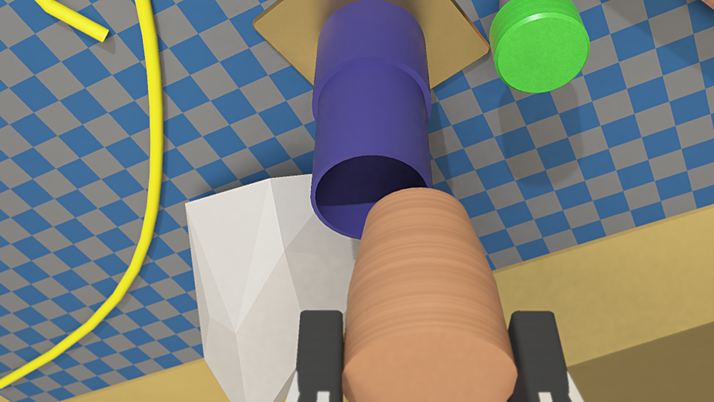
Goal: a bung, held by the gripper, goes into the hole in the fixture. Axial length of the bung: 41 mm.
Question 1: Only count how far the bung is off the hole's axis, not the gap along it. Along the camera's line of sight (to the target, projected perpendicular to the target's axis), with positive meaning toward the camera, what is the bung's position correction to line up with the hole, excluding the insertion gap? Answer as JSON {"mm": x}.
{"mm": -21.0}
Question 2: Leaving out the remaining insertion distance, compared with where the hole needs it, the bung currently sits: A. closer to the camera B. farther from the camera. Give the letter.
A
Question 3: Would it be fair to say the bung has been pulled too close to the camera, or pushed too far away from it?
pulled
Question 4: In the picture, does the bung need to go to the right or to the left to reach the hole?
It needs to go to the left.
